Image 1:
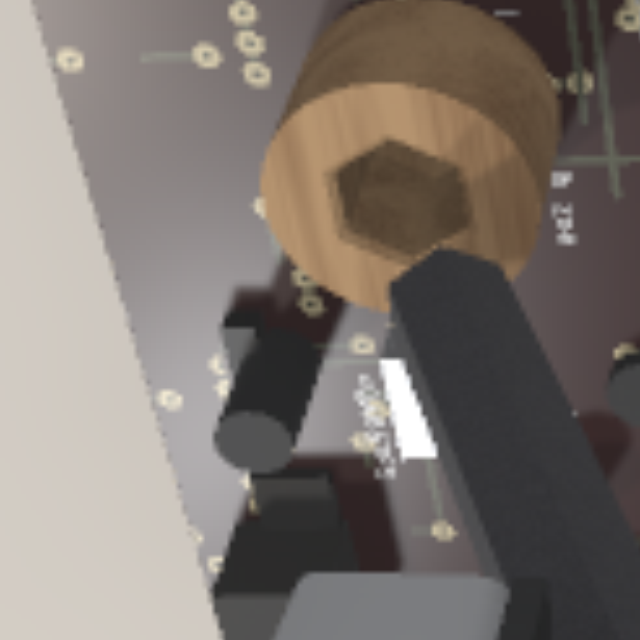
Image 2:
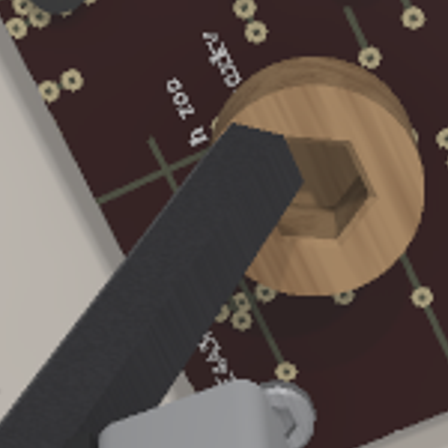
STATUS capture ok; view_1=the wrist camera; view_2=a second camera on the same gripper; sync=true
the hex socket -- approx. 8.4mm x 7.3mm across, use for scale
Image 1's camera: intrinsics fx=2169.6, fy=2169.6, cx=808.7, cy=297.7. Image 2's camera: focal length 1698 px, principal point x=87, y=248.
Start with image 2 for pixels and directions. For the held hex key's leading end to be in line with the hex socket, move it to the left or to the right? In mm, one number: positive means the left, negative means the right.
-4.2
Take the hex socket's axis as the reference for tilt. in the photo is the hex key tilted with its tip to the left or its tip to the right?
right
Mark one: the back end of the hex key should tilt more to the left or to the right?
right
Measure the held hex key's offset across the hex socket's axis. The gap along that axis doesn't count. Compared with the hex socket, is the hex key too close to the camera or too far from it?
Too close
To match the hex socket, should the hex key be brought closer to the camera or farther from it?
Farther
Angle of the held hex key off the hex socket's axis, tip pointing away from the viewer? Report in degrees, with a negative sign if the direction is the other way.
-14
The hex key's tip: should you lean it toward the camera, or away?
away
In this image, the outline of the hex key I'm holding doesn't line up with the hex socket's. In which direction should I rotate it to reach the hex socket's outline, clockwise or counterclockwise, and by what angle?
Counterclockwise, 4°.
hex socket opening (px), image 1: x=401, y=203
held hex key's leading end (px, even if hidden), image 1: x=445, y=298
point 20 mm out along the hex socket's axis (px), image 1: x=332, y=424
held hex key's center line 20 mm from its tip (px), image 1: x=528, y=487
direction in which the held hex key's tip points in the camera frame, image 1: [-0.35, -0.48, 0.81]
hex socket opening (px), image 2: x=312, y=192
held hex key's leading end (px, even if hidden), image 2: x=255, y=165
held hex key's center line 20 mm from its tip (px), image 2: x=151, y=313
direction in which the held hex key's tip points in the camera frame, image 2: [0.40, -0.50, 0.77]
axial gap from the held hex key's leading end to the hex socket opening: 3.4 mm
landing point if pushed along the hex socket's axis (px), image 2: x=256, y=153
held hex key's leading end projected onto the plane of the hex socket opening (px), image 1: x=454, y=264
